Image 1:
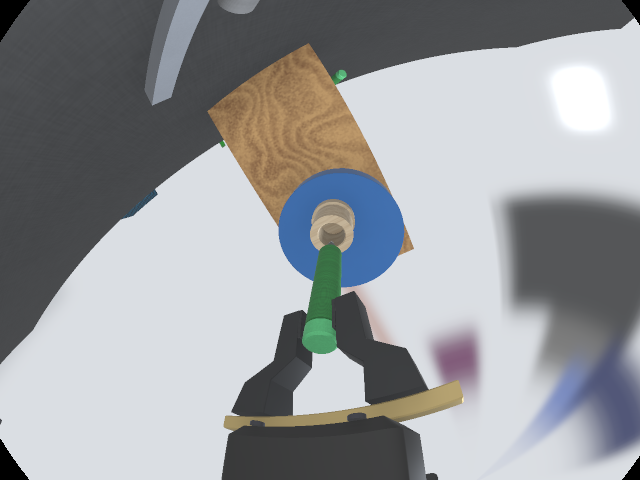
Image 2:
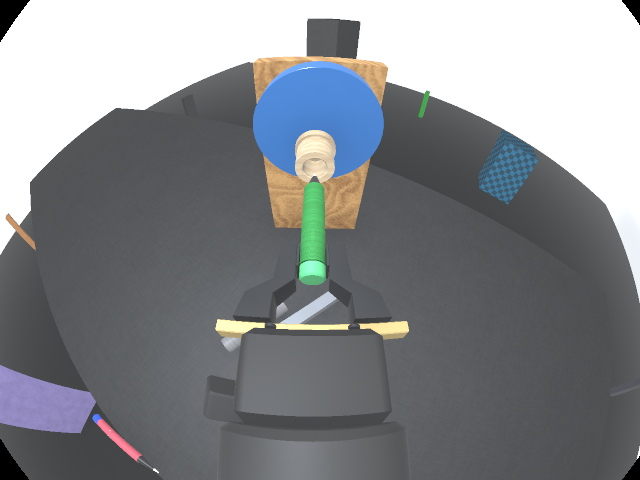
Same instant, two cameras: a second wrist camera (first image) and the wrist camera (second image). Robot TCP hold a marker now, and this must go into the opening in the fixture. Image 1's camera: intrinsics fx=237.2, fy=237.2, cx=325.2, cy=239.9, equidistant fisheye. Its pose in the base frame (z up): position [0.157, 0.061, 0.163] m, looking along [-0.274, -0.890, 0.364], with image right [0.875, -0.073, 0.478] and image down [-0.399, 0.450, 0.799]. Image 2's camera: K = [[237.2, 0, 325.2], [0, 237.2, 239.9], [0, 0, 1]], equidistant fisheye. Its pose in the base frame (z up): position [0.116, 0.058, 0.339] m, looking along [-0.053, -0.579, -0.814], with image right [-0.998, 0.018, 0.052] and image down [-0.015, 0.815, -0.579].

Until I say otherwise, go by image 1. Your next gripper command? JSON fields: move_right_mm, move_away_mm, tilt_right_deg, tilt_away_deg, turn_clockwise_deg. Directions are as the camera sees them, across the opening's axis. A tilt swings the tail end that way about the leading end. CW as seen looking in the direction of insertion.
{"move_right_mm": -0.4, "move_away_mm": -0.7, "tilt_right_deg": 0, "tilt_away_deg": 0, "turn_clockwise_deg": 0}

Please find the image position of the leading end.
(331, 242)

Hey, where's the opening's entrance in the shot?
(331, 235)

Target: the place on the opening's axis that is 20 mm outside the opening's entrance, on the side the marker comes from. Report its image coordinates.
(330, 249)

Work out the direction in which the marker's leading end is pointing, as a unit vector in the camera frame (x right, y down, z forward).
[0.07, -0.45, 0.89]

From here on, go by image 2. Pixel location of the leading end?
(314, 174)

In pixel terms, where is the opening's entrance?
(314, 168)

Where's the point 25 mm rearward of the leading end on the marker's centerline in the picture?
(314, 197)

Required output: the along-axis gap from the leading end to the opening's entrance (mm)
8.4 mm

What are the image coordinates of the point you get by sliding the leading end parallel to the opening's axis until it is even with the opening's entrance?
(314, 167)

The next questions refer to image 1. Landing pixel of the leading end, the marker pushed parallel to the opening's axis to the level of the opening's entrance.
(332, 236)

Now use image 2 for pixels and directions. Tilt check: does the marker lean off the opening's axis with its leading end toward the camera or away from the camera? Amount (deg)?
0°
